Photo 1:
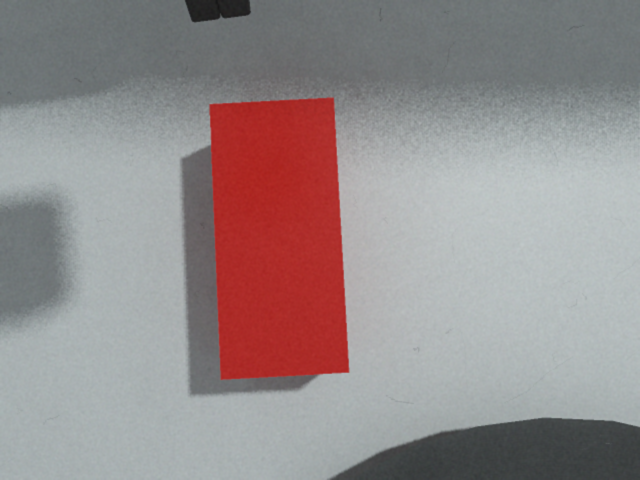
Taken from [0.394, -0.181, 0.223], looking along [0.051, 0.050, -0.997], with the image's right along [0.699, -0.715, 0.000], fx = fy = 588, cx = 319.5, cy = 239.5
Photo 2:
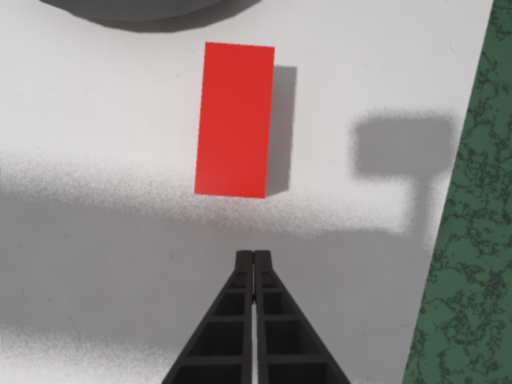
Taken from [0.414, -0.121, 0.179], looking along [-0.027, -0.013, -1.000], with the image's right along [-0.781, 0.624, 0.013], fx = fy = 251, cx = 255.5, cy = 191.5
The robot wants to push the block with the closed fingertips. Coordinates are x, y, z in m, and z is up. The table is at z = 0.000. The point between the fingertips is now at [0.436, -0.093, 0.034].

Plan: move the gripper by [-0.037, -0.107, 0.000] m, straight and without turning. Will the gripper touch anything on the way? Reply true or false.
true
